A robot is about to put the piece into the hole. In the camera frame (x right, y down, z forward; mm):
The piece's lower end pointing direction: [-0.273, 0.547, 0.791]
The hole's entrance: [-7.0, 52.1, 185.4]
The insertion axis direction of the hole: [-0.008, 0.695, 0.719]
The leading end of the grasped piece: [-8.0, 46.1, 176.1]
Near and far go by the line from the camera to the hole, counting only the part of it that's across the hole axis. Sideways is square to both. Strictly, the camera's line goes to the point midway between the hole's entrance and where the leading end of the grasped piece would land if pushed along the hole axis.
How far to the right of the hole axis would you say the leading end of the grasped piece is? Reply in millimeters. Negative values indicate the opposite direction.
-1.3
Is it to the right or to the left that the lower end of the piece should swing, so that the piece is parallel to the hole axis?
Right
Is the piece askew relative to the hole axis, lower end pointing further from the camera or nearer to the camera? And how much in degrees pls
10° further
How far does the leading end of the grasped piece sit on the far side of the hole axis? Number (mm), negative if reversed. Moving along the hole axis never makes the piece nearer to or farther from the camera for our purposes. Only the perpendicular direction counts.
-2.0
